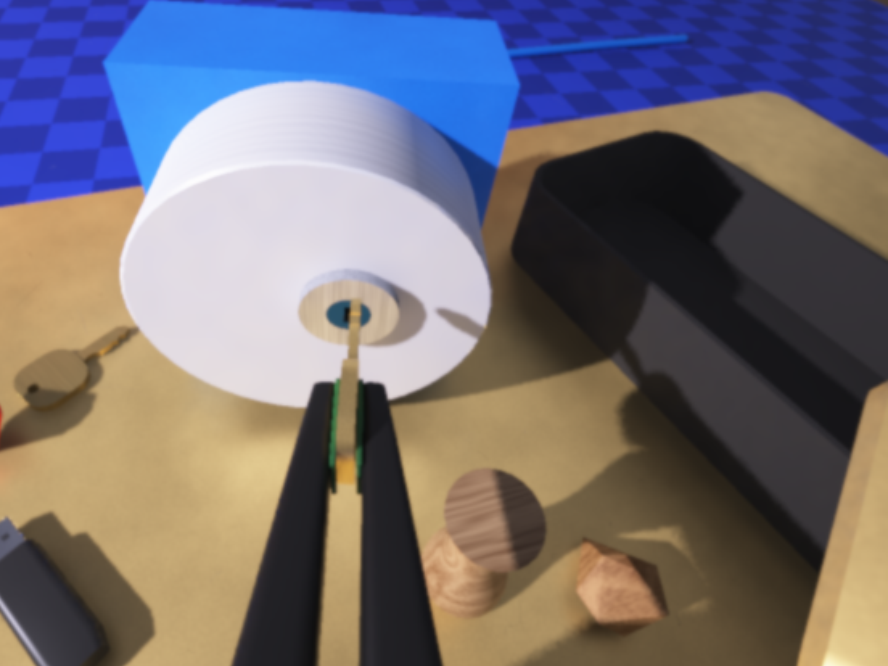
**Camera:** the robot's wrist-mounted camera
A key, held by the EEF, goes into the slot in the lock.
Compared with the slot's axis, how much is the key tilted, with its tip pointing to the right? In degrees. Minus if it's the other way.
1
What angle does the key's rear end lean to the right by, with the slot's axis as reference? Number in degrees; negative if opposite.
-1
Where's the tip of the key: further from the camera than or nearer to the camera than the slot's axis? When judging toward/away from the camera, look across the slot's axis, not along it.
Nearer
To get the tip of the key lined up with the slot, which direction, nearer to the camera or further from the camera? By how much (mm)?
Further, 13.5 mm
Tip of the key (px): x=356, y=300
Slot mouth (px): x=348, y=315
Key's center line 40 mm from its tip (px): x=346, y=460
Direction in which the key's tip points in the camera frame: [0.03, -0.77, 0.64]
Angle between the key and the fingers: 9°
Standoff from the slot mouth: 6.8 mm
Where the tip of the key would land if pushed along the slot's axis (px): x=357, y=280
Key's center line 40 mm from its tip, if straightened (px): x=351, y=457
